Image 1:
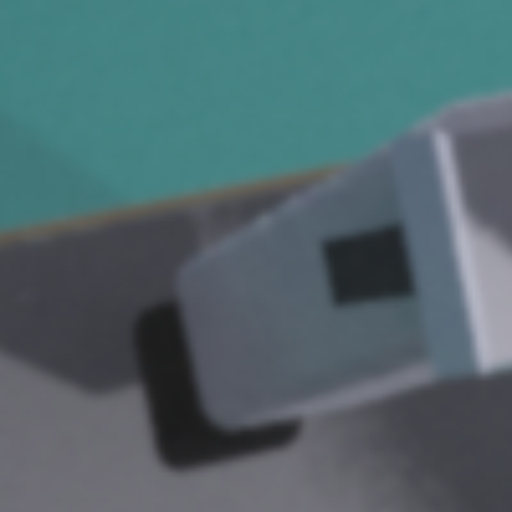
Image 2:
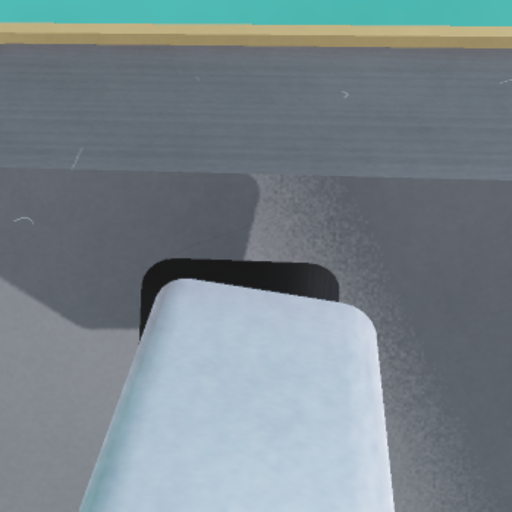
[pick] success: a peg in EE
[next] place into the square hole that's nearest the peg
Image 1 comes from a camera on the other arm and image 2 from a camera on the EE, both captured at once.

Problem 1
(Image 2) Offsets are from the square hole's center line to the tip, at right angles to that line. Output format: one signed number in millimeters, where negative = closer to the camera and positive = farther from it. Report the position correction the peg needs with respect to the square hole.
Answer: 5.7

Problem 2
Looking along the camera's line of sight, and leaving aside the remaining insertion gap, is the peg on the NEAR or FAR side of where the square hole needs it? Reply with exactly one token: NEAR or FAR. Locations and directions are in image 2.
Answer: NEAR

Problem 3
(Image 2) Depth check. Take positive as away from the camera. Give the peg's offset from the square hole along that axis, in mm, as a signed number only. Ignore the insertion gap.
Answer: -5.7

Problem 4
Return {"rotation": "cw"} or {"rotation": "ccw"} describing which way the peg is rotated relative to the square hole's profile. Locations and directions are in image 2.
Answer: {"rotation": "cw"}

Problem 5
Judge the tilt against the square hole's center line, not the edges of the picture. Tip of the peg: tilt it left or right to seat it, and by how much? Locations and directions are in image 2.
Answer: Left by 9°

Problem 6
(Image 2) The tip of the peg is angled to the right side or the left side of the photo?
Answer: It is angled to the right side.

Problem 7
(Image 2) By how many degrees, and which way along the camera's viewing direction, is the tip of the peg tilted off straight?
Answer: 11° away from the camera

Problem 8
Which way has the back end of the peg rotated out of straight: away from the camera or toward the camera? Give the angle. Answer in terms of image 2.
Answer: Toward the camera, 11°
